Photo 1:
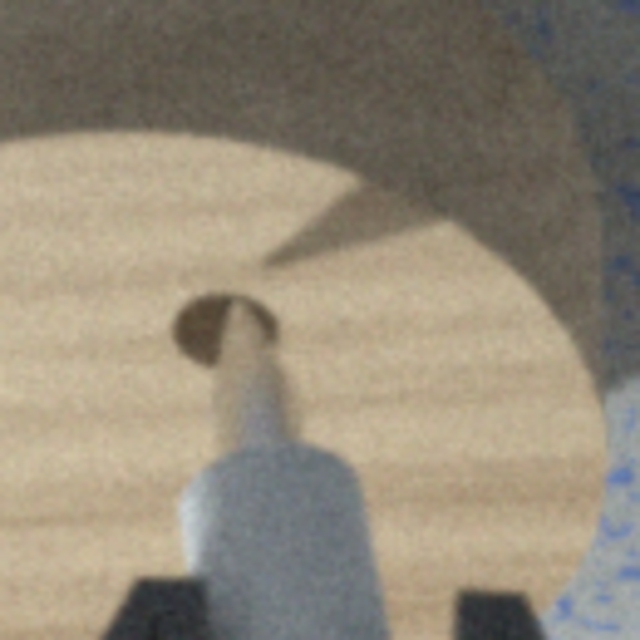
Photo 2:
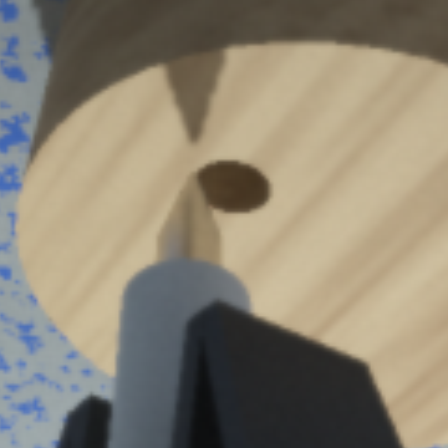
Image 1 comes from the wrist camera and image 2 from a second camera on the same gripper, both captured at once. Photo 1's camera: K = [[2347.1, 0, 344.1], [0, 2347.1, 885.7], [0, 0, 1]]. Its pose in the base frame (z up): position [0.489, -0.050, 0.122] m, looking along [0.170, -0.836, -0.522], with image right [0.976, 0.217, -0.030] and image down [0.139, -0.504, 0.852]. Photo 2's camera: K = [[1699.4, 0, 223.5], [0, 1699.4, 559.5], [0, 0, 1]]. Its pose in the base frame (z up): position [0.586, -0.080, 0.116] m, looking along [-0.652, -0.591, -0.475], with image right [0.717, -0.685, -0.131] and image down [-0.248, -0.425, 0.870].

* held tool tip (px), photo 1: [237, 304]
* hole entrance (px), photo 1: [226, 332]
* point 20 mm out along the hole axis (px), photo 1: [206, 597]
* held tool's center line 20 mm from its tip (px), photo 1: [283, 575]
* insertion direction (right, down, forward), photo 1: [0.03, -0.85, 0.52]
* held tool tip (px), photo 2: [193, 176]
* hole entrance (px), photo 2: [232, 187]
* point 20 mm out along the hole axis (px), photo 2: [199, 382]
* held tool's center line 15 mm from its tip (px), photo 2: [186, 306]
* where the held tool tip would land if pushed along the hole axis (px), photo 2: [196, 158]
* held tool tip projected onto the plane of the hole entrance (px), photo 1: [239, 280]

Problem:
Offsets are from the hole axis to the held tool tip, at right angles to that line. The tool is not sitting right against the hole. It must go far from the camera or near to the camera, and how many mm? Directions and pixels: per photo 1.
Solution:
Far from the camera, by 4.3 mm.

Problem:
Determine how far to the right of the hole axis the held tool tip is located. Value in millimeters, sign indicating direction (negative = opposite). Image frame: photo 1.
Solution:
0.5

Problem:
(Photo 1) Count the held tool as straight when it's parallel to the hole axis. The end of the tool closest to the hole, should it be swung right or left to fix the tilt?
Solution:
It should be swung right.

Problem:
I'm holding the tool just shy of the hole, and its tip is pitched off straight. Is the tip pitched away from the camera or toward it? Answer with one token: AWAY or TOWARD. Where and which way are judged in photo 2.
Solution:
AWAY
